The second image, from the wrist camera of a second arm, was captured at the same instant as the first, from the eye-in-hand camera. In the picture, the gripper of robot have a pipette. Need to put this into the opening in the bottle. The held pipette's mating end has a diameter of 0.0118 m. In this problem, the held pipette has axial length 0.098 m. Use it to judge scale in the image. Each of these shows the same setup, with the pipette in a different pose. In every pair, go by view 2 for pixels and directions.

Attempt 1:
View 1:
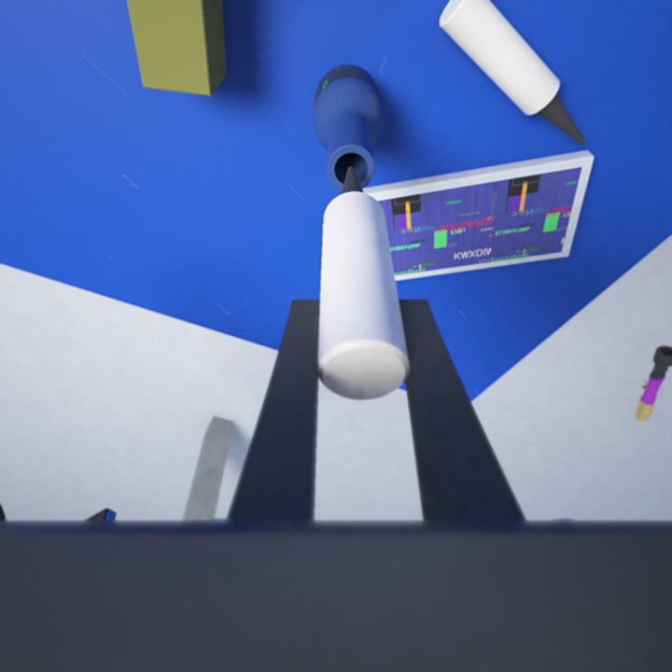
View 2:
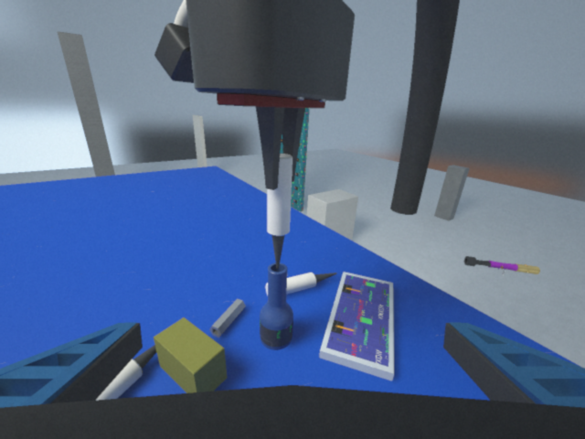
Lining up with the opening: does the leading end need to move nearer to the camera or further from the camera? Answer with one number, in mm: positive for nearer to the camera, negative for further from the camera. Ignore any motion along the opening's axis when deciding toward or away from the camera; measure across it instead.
0.0
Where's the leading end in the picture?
(277, 267)
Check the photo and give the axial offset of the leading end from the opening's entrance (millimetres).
0.2 mm

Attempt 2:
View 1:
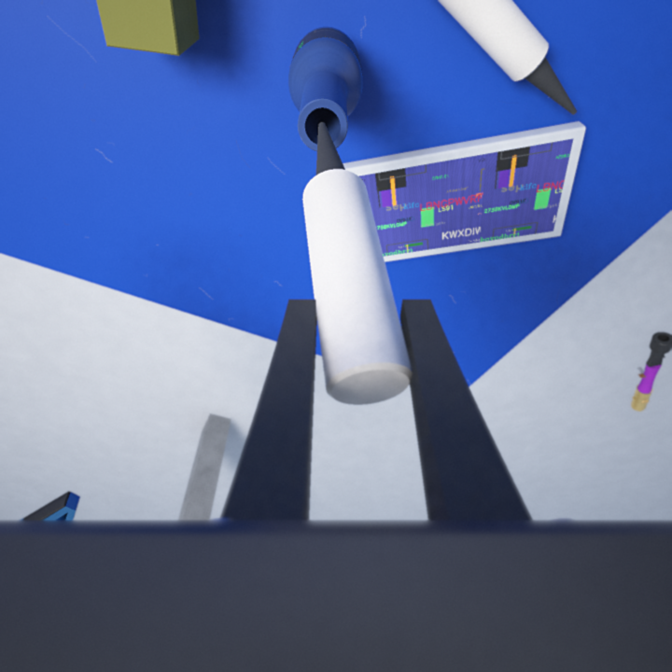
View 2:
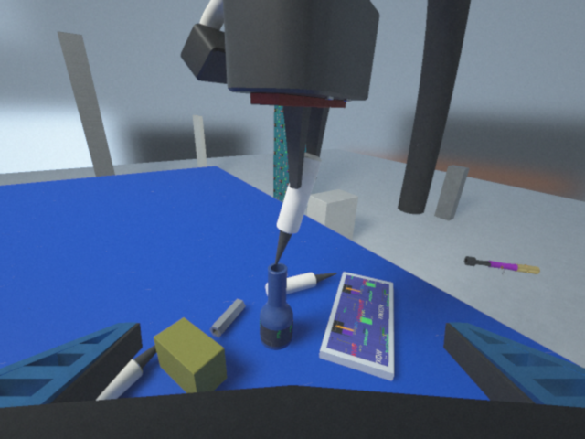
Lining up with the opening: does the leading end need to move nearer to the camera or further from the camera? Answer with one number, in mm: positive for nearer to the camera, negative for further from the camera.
0.8
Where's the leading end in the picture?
(276, 263)
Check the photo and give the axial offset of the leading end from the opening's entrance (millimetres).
3.7 mm

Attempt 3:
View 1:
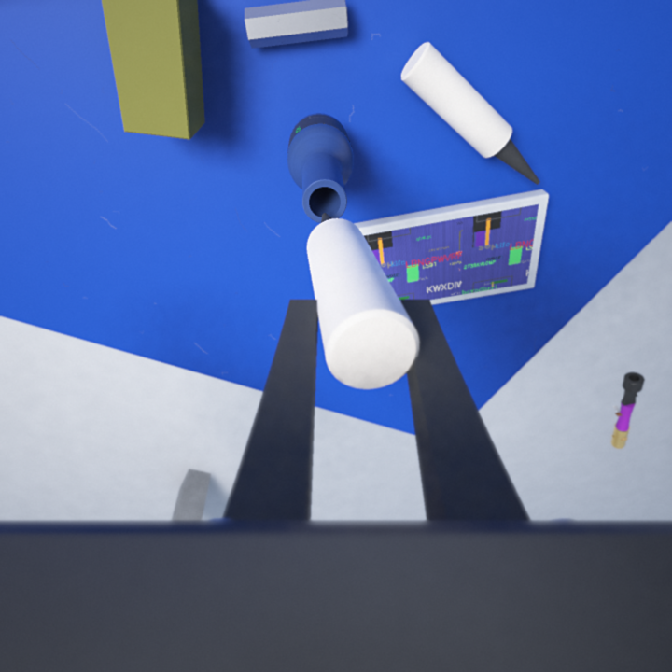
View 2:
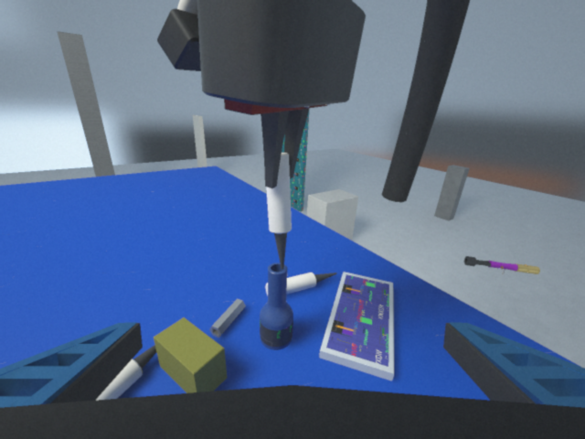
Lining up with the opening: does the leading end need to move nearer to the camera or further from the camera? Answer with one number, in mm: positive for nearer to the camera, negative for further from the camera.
-2.5
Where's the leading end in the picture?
(282, 268)
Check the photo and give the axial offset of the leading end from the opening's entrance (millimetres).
0.9 mm
